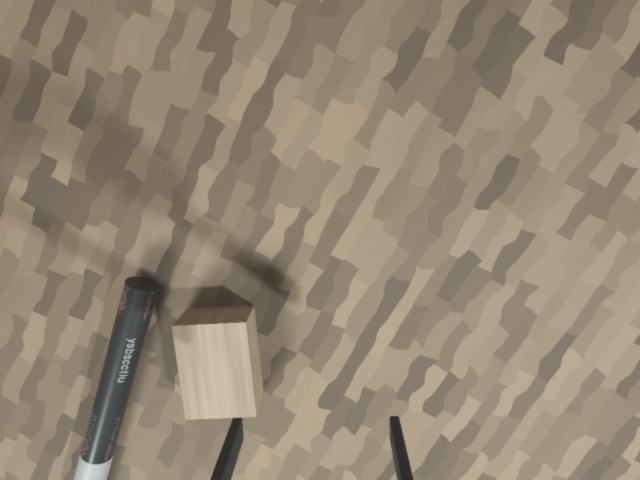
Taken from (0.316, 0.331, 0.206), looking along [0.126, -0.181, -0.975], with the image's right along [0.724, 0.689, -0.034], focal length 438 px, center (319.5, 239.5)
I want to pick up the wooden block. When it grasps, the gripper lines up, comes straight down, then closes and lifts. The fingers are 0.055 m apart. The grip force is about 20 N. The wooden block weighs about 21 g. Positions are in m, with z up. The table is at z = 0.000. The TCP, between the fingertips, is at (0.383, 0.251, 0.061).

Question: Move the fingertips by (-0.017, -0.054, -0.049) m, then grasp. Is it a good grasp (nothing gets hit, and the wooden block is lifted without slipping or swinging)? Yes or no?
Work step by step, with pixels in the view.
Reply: Open fingertips: (168, 410) and (276, 409)
Their height above the table: 0.011 m
Way in: clear.
The fingers overlap it by 0.010 m from their tips.
Width at the pads: 0.034 m
Once gripped, the pads press on it head-on.
Weight: about 21 g
Center of mass: (220, 361), 0.024 m horizontally from the middle of where it's gripped
The pads can hold that.
Answer: Yes
